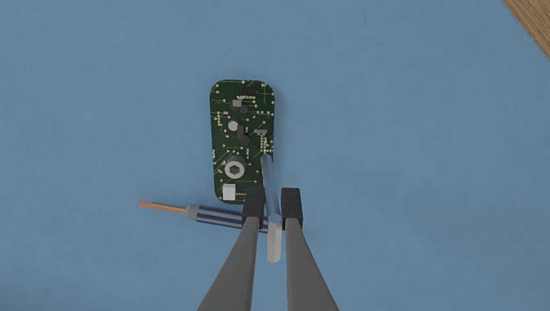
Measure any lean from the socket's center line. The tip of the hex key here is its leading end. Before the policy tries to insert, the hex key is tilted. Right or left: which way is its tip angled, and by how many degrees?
Left, 7 degrees
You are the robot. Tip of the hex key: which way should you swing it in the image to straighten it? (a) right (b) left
a
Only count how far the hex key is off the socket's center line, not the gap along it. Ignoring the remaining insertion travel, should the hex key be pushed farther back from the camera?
Yes.
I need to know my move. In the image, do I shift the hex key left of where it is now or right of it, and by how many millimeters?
Left of it, 19 mm
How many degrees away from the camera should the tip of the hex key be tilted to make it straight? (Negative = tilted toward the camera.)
4°
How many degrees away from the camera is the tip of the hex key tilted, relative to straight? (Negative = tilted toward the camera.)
-4°
